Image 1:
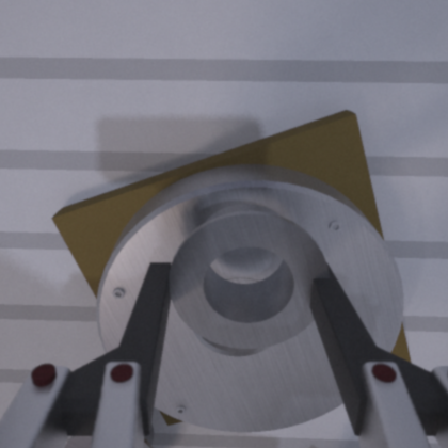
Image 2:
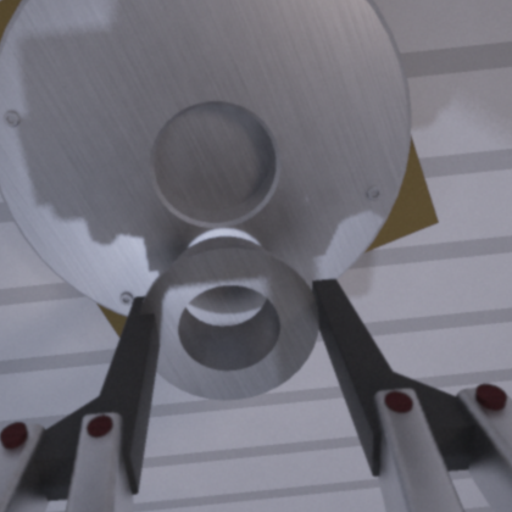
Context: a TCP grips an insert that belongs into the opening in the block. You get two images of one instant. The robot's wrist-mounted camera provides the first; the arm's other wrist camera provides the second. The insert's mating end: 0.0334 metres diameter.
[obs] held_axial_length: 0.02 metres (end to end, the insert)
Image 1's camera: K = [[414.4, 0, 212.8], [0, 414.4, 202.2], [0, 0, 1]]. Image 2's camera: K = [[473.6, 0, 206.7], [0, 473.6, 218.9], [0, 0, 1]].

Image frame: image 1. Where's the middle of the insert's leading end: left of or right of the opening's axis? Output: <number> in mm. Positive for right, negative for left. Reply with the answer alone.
4.8

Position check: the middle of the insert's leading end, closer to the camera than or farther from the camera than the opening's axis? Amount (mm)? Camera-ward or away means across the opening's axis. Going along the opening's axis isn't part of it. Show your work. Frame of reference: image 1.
Image 1: leading end at (245, 250), opening at (238, 319)
Image 2: leading end at (224, 288), opening at (215, 167)
Let g be the gap along the axis, d the offset away from image 1's camera, and s the offset to the right in image 1
s ≈ 4.8 mm
In image 1 it looks -21.2 mm out along the axis: 0.62 g + 0.78 d - 0.02 s = -21.2
In image 2 it looks 34.8 mm out along the axis: 0.29 g - 0.95 d + 0.16 s = 34.8
Solving: g = 8.0 mm, d = -33.4 mm
Answer: closer, 33.4 mm

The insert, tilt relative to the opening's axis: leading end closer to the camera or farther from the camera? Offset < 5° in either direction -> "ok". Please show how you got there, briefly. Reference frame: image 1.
Leading end at (245, 250)
20 mm back along its center line: (248, 286)
If it were straight, that would be at (250, 285)
The difference has a component of 0.4 px farther from the camera
At about 2.99 px/mm, that's 0.4 / 2.99 = 0.1 mm
Its tail end leans asin(0.1 / 20) = 0° that way
Answer: ok
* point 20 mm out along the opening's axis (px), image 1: (242, 358)
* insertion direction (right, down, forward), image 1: [0.00, -0.39, 0.92]
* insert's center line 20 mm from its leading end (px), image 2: (229, 329)
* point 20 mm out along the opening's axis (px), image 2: (216, 192)
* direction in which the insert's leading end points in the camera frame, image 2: [-0.02, -0.38, 0.93]
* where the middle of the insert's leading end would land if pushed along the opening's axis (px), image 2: (223, 274)
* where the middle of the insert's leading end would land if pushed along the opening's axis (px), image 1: (243, 239)
